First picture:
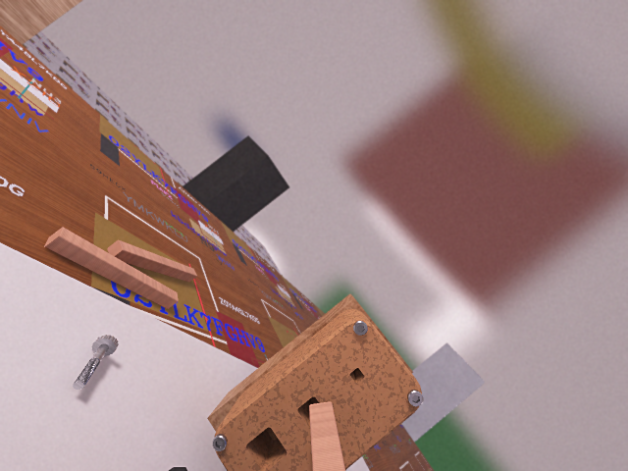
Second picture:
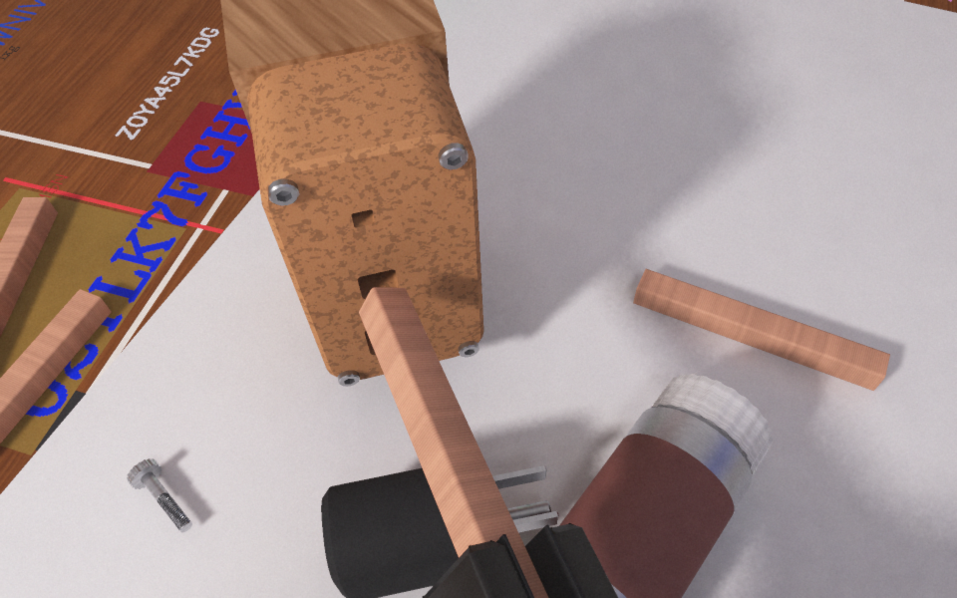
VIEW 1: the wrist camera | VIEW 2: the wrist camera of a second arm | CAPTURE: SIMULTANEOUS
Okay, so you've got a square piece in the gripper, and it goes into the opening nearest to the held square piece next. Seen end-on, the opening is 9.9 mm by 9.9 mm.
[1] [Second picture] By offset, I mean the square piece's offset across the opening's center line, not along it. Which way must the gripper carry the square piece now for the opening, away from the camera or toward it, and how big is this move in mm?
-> Away from the camera, 5.8 mm.
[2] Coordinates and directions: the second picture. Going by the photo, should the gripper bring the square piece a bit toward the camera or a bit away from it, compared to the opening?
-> A bit away from the camera, 5.8 mm.
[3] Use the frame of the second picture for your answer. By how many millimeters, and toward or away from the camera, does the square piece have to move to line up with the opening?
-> 5.8 mm away from the camera.
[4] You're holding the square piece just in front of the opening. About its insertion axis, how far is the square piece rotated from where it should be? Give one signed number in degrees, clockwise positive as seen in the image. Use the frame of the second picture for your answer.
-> +31°
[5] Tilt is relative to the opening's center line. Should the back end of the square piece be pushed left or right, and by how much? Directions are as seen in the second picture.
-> Left, 8°
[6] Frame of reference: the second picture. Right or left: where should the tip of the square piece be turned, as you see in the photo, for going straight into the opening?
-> right
